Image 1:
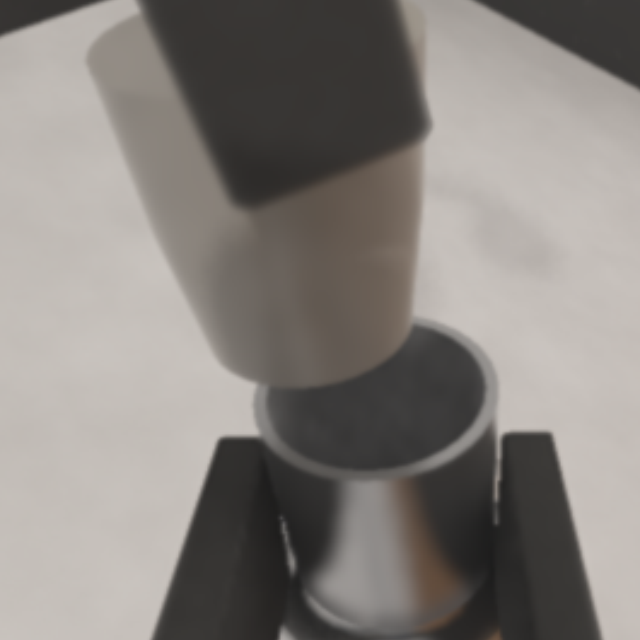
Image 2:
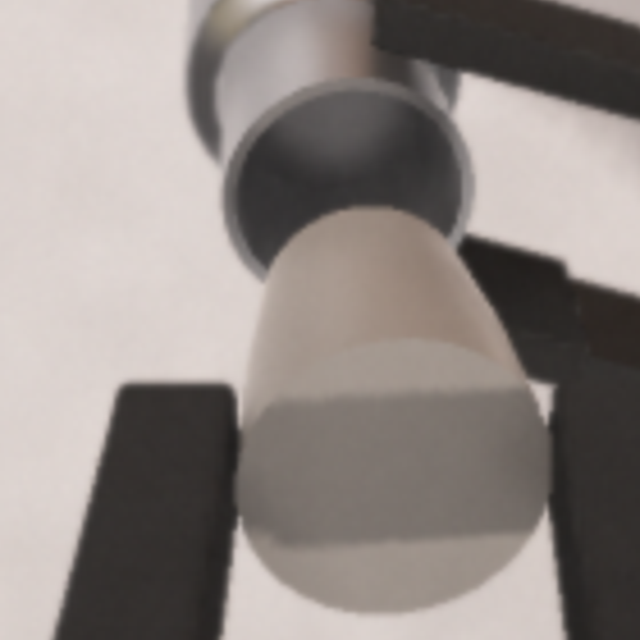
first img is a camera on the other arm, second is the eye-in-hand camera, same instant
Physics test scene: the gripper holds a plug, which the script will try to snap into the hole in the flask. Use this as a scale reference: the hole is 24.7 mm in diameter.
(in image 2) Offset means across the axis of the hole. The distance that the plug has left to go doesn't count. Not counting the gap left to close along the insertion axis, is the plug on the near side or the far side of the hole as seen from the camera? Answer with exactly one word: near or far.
far
